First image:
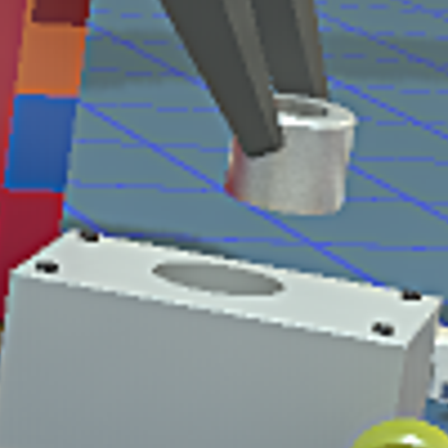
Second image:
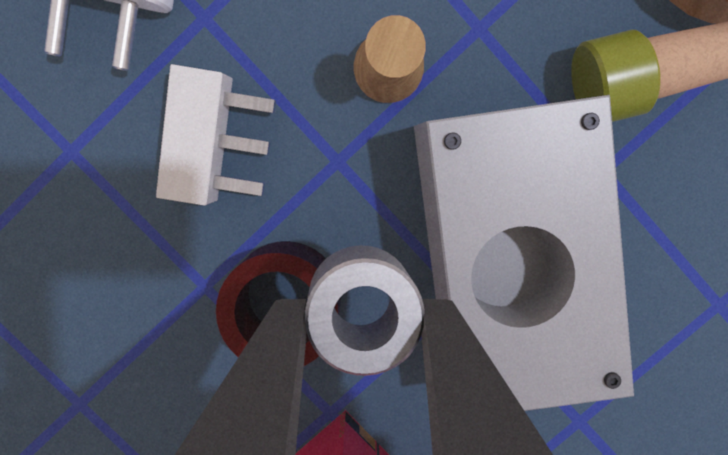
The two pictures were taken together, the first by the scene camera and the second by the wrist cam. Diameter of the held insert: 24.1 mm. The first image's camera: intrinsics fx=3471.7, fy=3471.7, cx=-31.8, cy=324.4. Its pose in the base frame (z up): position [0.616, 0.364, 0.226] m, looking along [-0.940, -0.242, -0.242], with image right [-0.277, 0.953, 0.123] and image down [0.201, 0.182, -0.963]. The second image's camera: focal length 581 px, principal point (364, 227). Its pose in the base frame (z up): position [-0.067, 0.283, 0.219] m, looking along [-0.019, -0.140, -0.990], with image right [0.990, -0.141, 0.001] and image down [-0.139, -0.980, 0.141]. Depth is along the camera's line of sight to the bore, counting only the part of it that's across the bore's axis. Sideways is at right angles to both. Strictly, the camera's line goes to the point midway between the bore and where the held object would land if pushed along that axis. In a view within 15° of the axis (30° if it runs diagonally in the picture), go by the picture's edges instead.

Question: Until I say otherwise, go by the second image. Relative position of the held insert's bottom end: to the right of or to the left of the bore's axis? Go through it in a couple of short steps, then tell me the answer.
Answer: Leading end at (360, 296), bore at (523, 277)
Gap along the axis ≈ 10.0 mm
Pushed straight in, it lands at (361, 286)
Its miss has a component of 145.0 px to the left
Scale that way ≈ 4.04 px/mm
Offset = 145.0 / 4.04 = 35.9 mm
So: left
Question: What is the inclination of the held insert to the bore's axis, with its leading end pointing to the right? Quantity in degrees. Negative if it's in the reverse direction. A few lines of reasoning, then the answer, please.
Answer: Leading end at (360, 296)
10 mm back along its center line: (363, 307)
If it were straight, that would be at (360, 308)
The difference has a component of 2.7 px to the right
At about 4.63 px/mm, that's 2.7 / 4.63 = 0.6 mm
Its back end leans asin(0.6 / 10) = 3° that way, so its leading end points to the left
So: -3
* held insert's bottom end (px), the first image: (282, 197)
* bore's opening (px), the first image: (218, 278)
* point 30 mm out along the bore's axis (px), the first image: (240, 127)
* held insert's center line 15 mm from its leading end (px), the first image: (294, 126)
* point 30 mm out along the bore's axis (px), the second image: (564, 312)
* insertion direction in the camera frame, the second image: [0.00, -0.14, 0.99]
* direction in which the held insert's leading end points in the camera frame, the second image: [-0.05, -0.11, 0.99]
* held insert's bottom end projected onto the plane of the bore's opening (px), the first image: (275, 244)
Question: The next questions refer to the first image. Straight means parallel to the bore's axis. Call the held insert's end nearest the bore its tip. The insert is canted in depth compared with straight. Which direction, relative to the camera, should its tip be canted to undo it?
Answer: Toward the camera
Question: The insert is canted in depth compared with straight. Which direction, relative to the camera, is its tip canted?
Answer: Away from the camera
